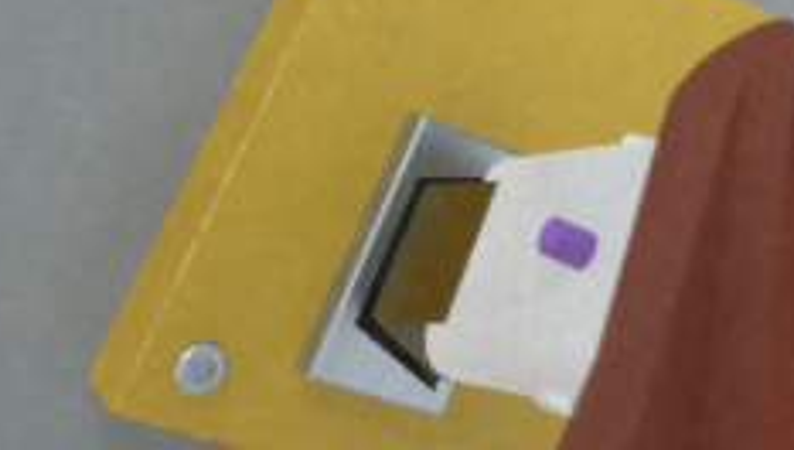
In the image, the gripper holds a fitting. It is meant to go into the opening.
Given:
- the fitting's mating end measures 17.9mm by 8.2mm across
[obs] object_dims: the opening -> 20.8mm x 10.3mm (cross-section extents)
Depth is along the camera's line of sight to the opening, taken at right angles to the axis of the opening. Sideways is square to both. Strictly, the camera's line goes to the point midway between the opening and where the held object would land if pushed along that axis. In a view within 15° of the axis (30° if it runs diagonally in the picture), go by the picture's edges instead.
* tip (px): (432, 264)
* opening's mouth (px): (433, 265)
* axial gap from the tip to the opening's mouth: 2.2 mm
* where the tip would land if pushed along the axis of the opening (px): (425, 260)

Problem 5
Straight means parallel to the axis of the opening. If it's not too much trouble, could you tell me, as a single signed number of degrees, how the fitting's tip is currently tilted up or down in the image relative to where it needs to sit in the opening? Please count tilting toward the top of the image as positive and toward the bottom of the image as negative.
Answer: -11°

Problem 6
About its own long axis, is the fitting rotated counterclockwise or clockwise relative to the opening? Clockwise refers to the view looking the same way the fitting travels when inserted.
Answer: clockwise

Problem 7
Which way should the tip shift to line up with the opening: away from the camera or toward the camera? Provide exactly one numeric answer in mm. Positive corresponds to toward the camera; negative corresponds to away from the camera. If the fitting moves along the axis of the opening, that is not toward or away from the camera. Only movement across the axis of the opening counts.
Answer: -1.0

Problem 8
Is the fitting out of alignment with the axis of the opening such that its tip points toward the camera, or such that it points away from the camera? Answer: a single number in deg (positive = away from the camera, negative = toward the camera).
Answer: -4
